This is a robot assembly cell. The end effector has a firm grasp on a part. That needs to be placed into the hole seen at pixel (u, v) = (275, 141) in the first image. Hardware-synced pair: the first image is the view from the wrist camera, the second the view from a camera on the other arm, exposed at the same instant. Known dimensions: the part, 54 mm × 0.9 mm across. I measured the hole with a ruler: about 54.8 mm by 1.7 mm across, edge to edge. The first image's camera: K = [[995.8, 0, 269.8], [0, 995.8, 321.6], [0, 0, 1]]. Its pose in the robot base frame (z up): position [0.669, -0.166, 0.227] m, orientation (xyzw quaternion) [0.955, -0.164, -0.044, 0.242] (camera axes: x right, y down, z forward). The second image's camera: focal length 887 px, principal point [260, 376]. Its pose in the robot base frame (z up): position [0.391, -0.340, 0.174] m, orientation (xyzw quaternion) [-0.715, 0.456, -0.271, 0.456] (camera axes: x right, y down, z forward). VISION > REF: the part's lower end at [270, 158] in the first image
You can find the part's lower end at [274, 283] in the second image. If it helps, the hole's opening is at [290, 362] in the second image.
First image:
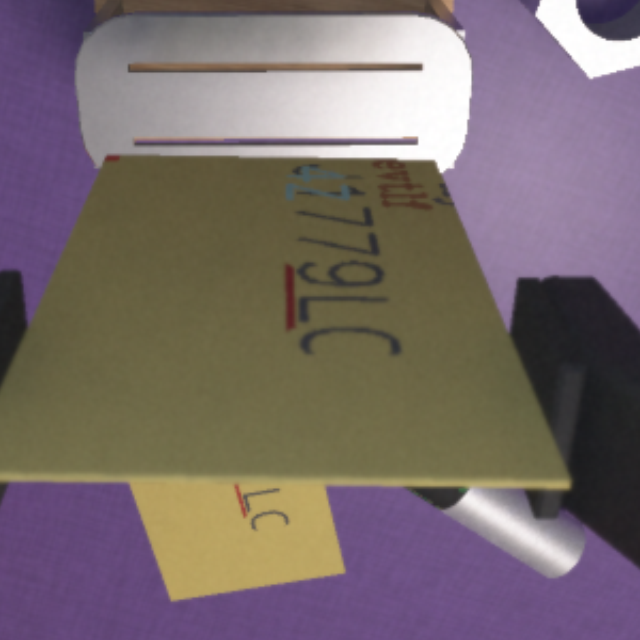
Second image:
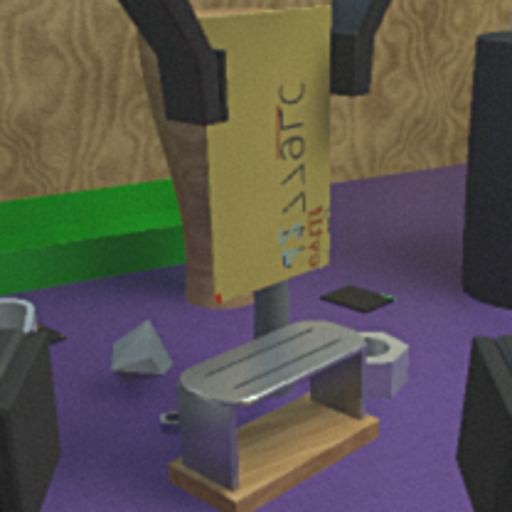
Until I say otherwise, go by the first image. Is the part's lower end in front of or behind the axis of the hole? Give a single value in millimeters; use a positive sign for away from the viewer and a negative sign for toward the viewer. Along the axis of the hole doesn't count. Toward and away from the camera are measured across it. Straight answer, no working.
-6

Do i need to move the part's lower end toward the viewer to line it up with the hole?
no

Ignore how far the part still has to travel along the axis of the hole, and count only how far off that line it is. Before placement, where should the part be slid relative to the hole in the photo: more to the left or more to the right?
It should be slid more to the right.

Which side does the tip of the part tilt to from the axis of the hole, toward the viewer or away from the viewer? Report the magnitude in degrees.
0°
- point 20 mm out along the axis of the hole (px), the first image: [275, 178]
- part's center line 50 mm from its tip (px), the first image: [269, 297]
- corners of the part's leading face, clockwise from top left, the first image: [115, 154], [426, 158], [426, 163], [115, 159]
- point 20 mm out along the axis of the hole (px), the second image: [290, 309]
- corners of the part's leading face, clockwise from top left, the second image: [217, 303], [324, 264], [326, 265], [219, 303]
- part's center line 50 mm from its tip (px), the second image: [271, 133]
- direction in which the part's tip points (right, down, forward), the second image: [0.03, 0.90, 0.44]
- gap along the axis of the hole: 28 mm
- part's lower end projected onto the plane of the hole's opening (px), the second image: [276, 357]
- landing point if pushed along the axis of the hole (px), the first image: [271, 109]
